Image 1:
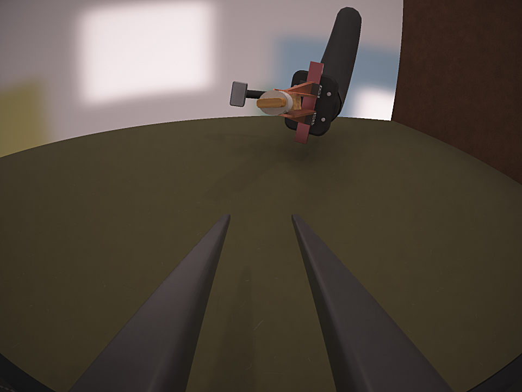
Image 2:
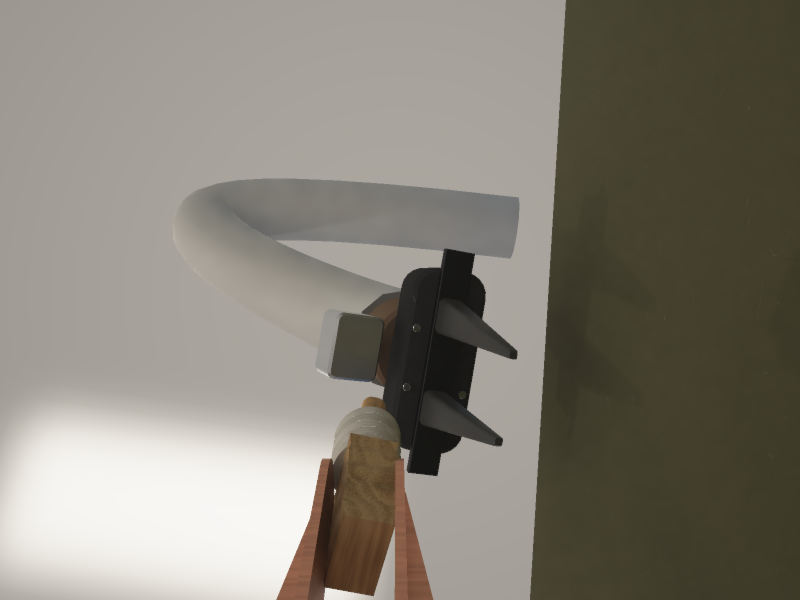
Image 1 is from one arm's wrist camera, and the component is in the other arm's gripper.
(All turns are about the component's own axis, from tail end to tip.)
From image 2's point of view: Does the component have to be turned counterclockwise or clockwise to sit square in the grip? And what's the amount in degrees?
13 degrees counterclockwise
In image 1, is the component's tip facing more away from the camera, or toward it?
toward
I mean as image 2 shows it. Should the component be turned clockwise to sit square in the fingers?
no
